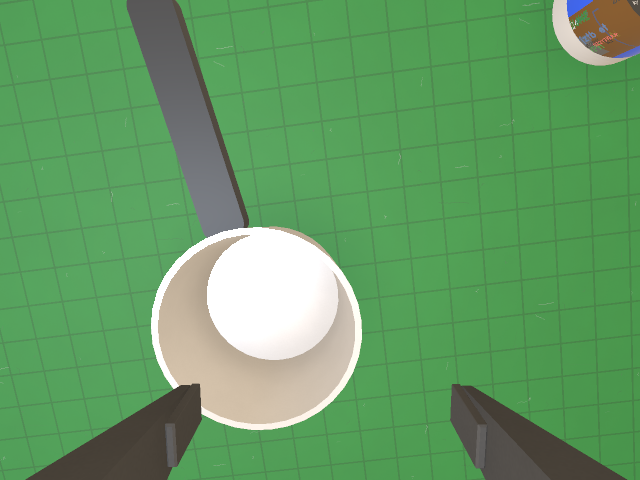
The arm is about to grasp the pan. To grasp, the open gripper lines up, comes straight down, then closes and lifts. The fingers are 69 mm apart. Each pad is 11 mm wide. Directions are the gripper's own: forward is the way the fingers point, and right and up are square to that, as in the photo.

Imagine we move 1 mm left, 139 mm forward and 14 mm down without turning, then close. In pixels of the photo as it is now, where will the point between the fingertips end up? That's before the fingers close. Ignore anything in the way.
(324, 302)

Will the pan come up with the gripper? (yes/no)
yes
